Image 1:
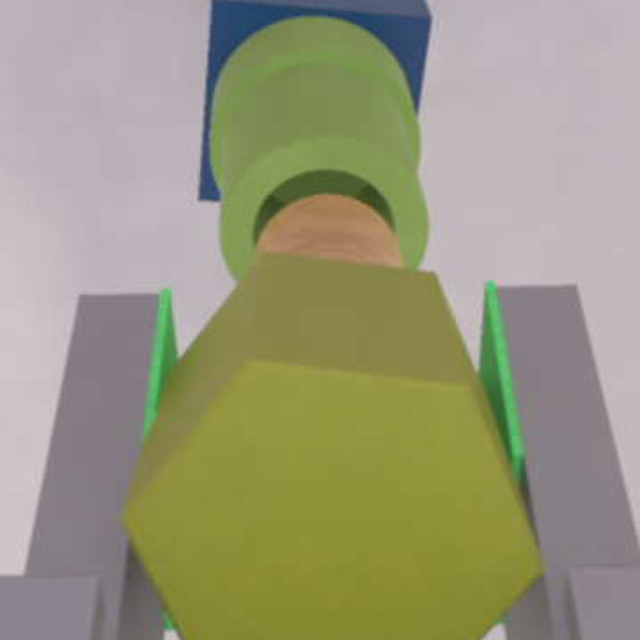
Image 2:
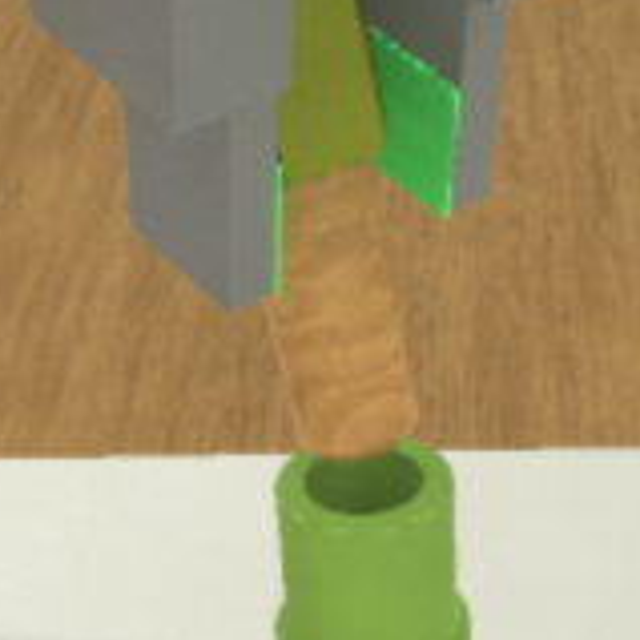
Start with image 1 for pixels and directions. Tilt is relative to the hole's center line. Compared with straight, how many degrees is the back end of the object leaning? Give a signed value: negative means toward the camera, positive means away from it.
-12°

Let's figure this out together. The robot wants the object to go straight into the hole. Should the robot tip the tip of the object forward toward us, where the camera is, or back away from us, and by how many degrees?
Forward toward us, 12 degrees.

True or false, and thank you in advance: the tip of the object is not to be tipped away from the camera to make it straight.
True
